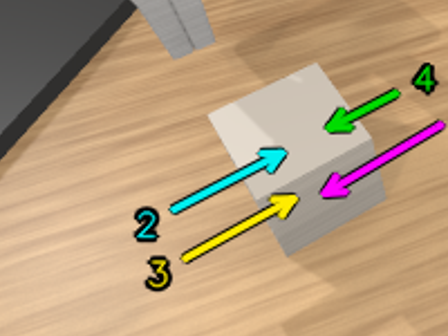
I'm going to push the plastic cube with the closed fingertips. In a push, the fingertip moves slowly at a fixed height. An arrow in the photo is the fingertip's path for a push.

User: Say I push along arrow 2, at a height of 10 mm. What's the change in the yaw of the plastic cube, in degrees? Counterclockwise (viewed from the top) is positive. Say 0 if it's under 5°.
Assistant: -19
